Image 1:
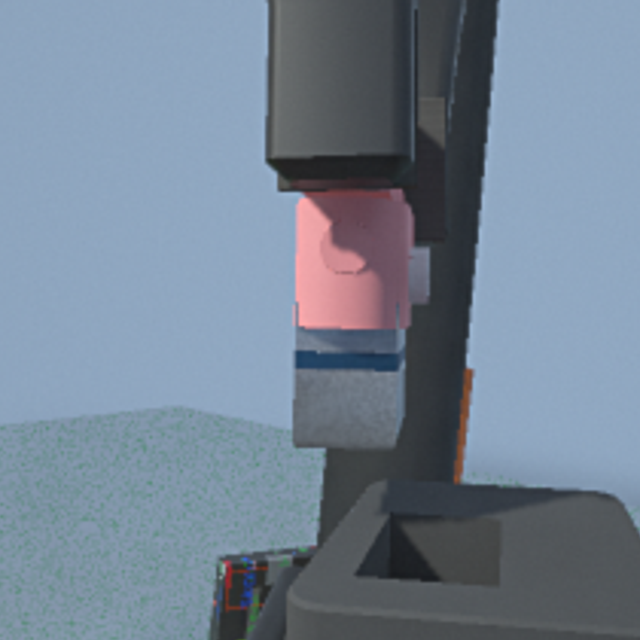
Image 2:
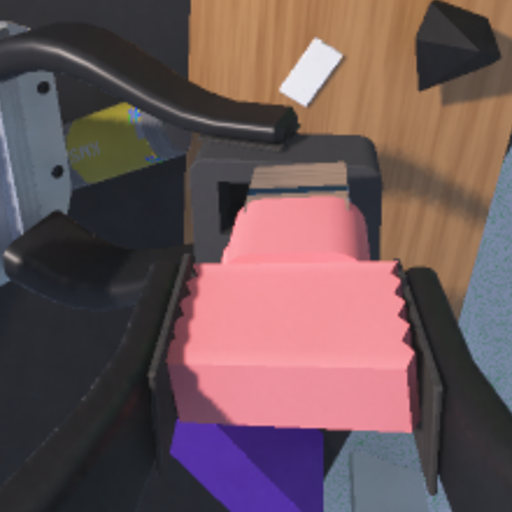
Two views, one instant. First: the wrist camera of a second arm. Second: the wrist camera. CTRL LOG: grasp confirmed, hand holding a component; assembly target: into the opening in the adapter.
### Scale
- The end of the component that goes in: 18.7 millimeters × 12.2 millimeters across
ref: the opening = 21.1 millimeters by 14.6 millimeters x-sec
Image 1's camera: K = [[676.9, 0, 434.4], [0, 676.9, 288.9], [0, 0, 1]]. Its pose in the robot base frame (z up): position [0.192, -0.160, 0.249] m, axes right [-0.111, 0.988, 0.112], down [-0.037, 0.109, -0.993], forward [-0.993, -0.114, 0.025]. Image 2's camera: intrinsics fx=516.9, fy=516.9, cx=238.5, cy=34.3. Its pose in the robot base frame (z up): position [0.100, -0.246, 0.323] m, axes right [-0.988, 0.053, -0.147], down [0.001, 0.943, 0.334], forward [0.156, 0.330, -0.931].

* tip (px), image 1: (353, 434)
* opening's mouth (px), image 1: (436, 544)
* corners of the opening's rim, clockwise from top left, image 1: (390, 512), (502, 519), (499, 587), (353, 576)
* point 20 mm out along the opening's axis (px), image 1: (441, 369)
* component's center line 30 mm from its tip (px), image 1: (359, 207)
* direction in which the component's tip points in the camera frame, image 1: [-0.03, 1.00, -0.02]
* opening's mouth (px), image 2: (262, 211)
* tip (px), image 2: (303, 189)
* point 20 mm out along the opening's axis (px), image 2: (250, 268)
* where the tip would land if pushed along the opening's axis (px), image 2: (305, 165)
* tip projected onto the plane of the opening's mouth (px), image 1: (351, 510)

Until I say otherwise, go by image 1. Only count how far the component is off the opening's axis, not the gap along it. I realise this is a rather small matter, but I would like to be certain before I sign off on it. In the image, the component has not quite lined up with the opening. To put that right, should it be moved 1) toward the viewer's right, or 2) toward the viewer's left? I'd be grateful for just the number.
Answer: 1

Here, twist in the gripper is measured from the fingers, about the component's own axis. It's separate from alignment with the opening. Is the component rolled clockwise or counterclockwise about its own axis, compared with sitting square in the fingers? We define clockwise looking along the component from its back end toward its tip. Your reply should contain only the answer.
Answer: counterclockwise

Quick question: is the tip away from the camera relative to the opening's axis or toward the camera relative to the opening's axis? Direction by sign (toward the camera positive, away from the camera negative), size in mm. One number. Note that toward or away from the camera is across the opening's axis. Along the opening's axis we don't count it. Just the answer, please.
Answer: -12.2

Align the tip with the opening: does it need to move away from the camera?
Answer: no

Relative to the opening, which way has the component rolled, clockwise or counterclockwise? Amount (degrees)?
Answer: counterclockwise, 6 deg

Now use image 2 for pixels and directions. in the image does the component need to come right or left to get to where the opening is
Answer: left

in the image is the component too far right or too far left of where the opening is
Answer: too far right
